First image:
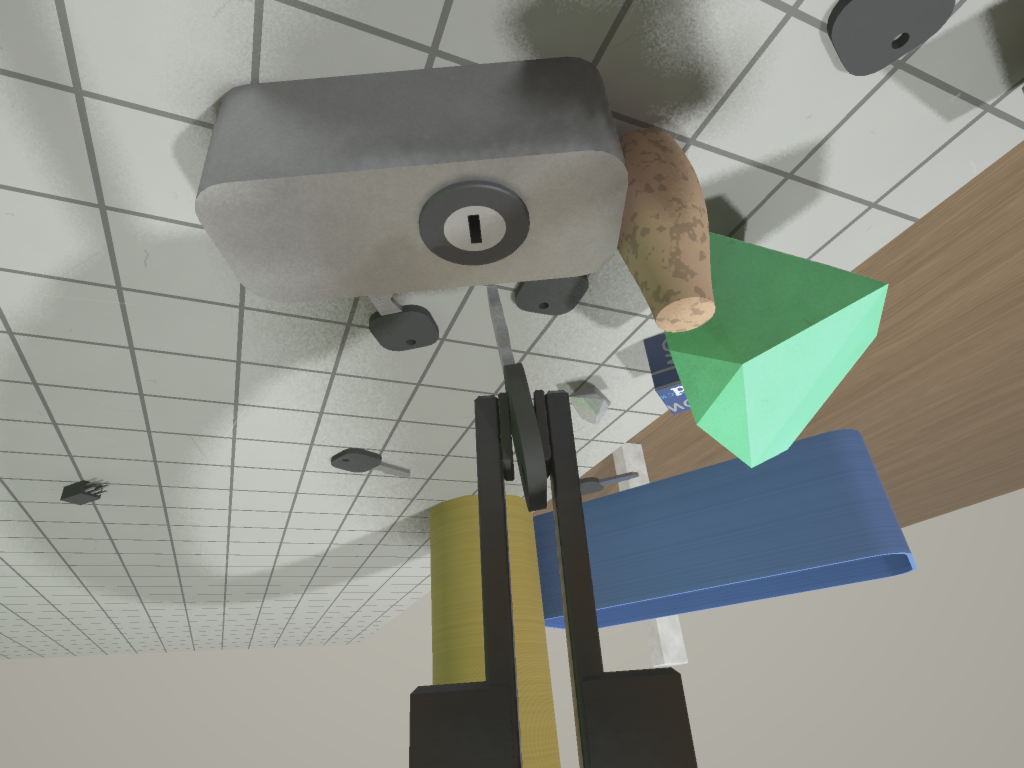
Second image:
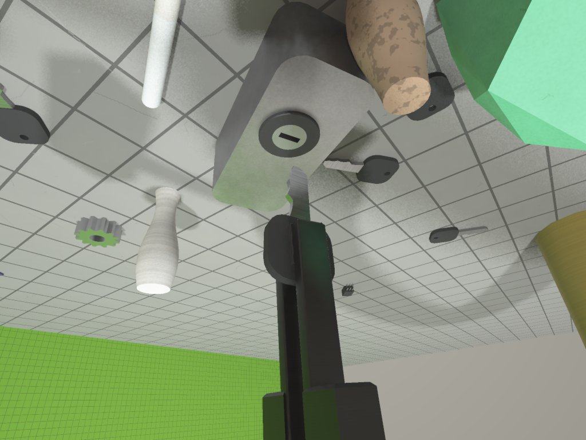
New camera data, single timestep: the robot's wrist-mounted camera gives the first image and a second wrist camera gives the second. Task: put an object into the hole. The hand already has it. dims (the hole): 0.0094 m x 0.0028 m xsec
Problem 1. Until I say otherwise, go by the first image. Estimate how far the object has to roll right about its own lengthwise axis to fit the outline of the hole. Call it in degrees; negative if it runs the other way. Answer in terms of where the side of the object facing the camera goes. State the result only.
0
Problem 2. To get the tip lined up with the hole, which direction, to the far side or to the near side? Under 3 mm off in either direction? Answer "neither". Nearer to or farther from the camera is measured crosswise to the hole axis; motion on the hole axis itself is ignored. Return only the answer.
neither
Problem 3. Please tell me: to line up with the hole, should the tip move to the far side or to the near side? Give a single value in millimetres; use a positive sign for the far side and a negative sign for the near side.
-0.1
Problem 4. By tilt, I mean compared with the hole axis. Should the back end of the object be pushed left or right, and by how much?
Left, 5°
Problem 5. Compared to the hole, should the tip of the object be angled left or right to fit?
Right.
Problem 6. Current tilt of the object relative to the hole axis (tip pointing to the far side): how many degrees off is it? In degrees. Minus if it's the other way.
5
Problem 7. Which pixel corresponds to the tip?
(491, 290)
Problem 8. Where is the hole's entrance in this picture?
(475, 229)
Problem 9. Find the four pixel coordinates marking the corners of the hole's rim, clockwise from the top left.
(467, 215), (479, 214), (482, 242), (471, 243)
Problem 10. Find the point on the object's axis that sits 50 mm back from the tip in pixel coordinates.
(537, 493)
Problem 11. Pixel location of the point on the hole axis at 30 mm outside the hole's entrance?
(483, 331)
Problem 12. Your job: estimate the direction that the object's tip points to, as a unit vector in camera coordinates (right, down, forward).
[-0.18, -0.81, 0.56]
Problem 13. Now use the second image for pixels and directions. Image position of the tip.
(295, 168)
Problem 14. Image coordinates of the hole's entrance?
(289, 137)
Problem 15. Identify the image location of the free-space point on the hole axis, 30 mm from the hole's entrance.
(293, 195)
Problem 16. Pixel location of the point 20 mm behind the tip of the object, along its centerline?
(297, 207)
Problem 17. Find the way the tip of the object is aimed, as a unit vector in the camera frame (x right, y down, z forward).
[-0.03, -0.79, 0.61]
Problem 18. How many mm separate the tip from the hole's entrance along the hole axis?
18.9 mm
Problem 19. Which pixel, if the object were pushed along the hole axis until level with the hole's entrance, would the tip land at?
(292, 133)
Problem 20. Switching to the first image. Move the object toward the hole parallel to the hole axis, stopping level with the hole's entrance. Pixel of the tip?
(486, 228)
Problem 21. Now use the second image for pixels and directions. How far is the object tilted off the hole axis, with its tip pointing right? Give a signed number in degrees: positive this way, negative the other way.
1
